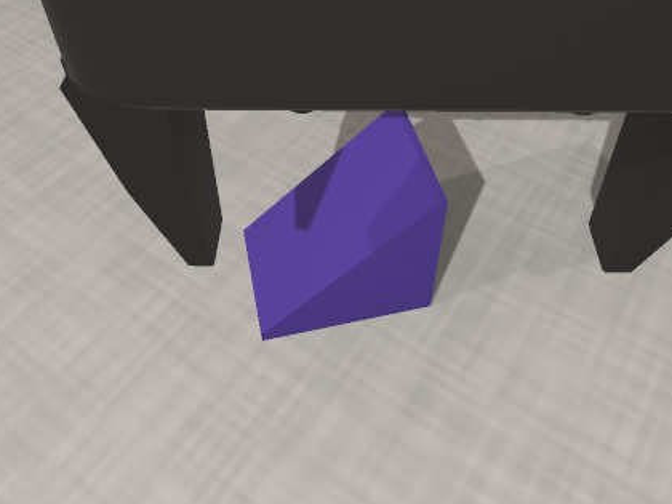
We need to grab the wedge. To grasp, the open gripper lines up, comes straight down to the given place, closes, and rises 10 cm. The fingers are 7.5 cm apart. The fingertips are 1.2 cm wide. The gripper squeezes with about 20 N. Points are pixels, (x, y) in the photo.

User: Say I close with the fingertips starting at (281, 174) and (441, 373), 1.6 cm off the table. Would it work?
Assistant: Yes.
